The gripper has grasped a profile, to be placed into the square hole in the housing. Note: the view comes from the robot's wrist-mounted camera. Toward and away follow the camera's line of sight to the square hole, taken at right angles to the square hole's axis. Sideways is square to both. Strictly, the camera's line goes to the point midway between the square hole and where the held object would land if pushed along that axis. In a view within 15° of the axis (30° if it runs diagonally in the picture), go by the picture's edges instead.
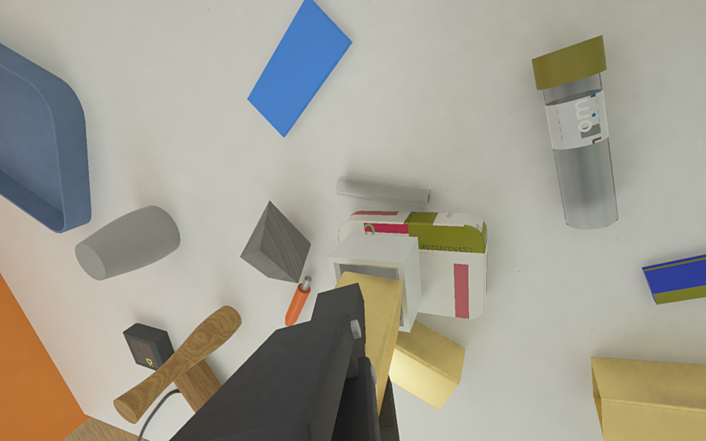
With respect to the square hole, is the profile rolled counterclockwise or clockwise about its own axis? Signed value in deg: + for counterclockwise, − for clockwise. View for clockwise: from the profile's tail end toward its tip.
-9

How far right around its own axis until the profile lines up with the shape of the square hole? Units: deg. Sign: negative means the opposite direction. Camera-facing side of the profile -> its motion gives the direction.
-9

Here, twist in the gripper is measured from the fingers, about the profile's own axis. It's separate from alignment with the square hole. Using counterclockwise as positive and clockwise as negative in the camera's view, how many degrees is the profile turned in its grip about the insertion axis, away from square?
-19°

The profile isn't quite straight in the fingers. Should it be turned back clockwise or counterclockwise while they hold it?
It should be turned back counterclockwise, 19 degrees.

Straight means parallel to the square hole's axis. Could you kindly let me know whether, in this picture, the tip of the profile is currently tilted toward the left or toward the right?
The tip is tilted toward the left.

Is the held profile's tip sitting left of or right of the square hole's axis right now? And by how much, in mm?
right, 2.9 mm

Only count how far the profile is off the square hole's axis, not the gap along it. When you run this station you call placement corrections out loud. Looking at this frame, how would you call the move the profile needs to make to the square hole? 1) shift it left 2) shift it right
1

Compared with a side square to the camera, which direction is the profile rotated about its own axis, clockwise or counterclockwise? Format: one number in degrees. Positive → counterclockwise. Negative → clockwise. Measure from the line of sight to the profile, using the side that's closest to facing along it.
15
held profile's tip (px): (371, 301)
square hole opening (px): (368, 294)
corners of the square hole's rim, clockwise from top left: (337, 265), (394, 271), (399, 323), (345, 314)
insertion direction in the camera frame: [0.39, -0.38, 0.84]
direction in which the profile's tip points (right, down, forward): [0.26, -0.38, 0.89]
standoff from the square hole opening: 3.4 mm
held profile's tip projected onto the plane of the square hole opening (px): (373, 297)
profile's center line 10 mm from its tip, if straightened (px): (363, 313)
